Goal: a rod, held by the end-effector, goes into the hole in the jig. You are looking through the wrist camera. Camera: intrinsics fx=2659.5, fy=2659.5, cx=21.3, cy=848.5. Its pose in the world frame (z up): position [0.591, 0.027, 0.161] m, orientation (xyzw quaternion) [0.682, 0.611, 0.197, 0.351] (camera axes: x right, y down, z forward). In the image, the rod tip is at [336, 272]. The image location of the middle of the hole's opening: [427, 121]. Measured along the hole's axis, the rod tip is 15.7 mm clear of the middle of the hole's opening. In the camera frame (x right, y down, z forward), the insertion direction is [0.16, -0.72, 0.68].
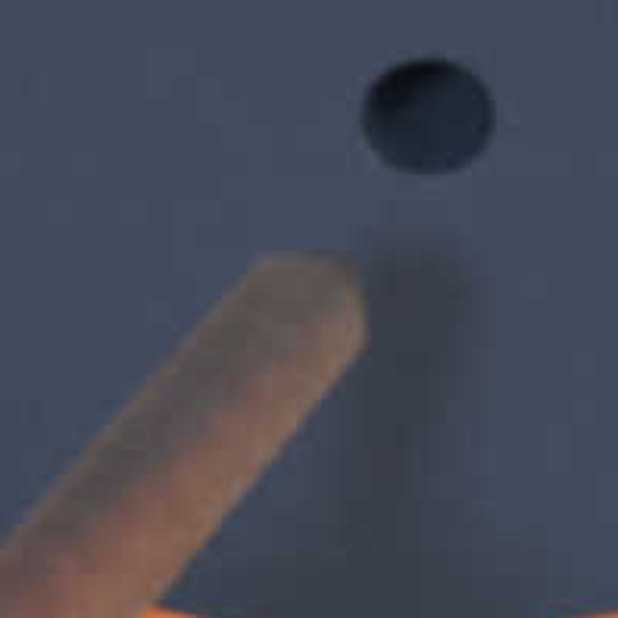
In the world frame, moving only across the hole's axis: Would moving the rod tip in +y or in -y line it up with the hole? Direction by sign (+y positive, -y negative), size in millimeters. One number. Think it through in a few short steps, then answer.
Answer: Move right ≈ 3.9 mm, along [0.19, 0.98, 0.00]
Move away from the camera ≈ -0.1 mm, along [0.98, -0.19, 0.00]
y: 3.9 × 0.98 + -0.1 × -0.19 = 3.8 mm
So: 3.8
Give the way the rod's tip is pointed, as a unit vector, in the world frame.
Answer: [0.09, 0.33, -0.94]
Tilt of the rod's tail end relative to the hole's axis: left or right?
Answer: left
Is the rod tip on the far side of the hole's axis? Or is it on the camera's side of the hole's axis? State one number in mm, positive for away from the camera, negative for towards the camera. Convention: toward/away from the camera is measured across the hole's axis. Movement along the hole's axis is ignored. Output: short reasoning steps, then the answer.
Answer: Tip at [336, 272], hole at [427, 121]
Gap along the axis ≈ 15.7 mm
Pushed straight in, it lands at [358, 116]
Its miss has a component of 1.1 px away from the camera
Scale that way ≈ 15.55 px/mm
Offset = 1.1 / 15.55 = 0.1 mm
So: 0.1
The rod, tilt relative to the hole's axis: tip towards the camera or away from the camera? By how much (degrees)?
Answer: away, 1°
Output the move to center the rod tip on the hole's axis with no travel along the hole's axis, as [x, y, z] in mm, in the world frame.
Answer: [0.7, 3.9, 0.0]
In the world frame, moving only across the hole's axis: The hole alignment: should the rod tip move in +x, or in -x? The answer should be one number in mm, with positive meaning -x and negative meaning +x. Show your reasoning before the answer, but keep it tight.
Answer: Move right ≈ 3.9 mm, along [0.19, 0.98, 0.00]
Move away from the camera ≈ -0.1 mm, along [0.98, -0.19, 0.00]
x: 3.9 × 0.19 + -0.1 × 0.98 = 0.6 mm
So: -0.6
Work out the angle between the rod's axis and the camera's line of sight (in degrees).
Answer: 38°
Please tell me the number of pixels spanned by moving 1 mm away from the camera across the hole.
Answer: 15.6
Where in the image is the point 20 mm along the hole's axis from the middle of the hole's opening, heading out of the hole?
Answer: [405, 326]
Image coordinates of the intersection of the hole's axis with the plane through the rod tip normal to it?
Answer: [410, 278]
